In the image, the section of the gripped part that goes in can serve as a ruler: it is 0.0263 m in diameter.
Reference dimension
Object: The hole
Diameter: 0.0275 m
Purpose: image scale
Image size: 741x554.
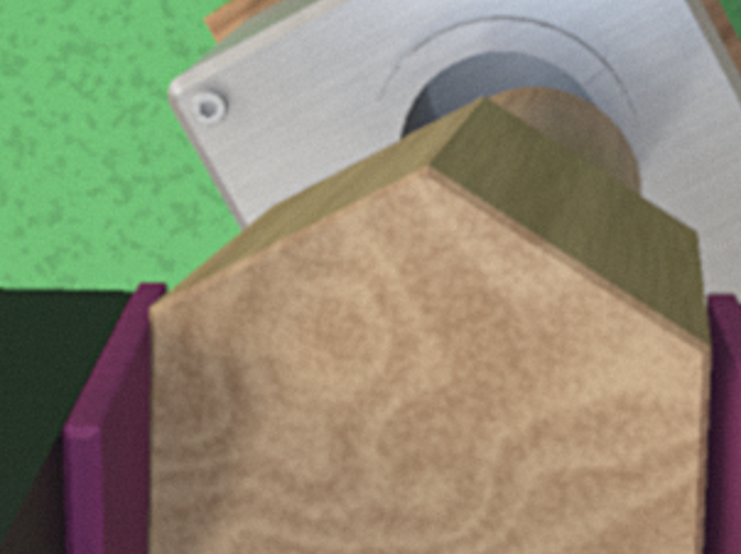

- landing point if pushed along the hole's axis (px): (537, 173)
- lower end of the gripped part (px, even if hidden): (537, 187)

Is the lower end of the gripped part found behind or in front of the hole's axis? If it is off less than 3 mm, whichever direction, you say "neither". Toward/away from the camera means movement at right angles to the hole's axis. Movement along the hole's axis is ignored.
neither

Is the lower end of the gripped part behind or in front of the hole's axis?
behind
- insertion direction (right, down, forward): [0.06, -0.14, 0.99]
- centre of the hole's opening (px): (503, 153)

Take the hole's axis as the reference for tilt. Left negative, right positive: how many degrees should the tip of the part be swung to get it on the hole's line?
-5°

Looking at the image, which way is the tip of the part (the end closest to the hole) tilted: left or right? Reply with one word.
right
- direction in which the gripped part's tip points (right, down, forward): [0.14, -0.06, 0.99]
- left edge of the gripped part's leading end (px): (450, 179)
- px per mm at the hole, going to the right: 7.6

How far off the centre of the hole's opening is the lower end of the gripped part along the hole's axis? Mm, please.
Can't tell exactly when looking along the axis: about 0 to 20 mm. A look from the side would help.

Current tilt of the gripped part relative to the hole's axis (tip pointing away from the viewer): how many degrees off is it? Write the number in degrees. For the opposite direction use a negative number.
4

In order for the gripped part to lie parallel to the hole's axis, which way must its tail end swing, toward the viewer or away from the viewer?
away
